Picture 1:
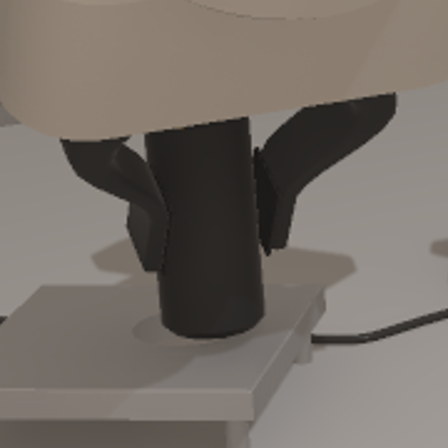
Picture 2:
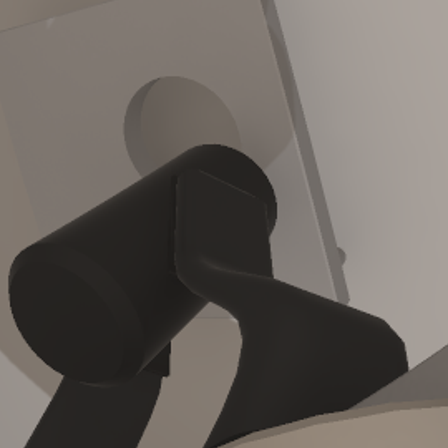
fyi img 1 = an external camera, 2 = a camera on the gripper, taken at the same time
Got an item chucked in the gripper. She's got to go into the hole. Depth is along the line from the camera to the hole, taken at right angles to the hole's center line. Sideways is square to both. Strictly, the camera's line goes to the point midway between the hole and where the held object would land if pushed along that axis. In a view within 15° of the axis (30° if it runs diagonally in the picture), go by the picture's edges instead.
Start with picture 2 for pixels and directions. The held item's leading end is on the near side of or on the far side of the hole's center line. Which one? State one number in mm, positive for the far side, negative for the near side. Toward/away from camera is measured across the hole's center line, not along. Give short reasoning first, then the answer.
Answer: Picture 2: tip at [224, 197], hole at [179, 141]
Picture 1: tip at [214, 325], hole at [190, 325]
Let g be the gap along the axis, d the offset away from picture 2's camera, and s the offset downward in picture 2
s ≈ 14.3 mm
In picture 2 it looks -1.5 mm out along the axis: 0.57 g + 0.82 d - 0.07 s = -1.5
In picture 1 it looks -0.3 mm out along the axis: 0.95 g - 0.04 d - 0.31 s = -0.3
Solving: g = 4.2 mm, d = -3.5 mm
So: -3.5
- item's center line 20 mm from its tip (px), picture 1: [206, 239]
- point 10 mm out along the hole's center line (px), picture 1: [187, 284]
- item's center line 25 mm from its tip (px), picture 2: [157, 252]
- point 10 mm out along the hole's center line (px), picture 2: [154, 156]
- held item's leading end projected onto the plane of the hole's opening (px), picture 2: [233, 190]
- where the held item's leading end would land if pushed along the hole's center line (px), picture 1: [215, 342]
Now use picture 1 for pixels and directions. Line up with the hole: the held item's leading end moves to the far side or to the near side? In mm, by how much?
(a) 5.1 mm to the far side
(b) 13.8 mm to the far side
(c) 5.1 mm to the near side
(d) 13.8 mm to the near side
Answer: b
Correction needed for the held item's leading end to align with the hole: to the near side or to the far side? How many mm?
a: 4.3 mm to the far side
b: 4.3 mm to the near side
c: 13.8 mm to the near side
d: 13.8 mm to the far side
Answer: d
